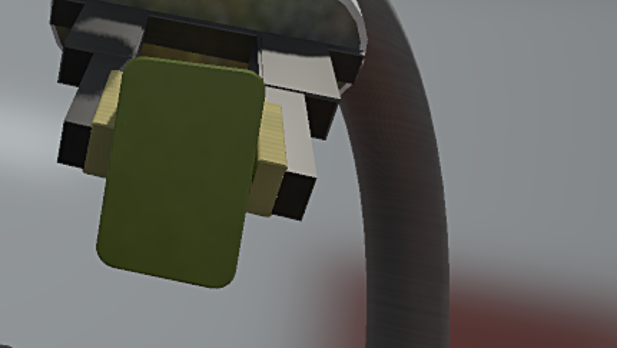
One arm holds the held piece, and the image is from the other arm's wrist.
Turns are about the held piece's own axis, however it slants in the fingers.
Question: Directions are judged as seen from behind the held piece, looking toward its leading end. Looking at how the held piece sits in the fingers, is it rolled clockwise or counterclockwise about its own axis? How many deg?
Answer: Clockwise, 4°
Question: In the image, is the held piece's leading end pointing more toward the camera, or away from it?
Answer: Toward
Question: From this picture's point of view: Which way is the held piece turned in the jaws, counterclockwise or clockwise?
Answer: Counterclockwise
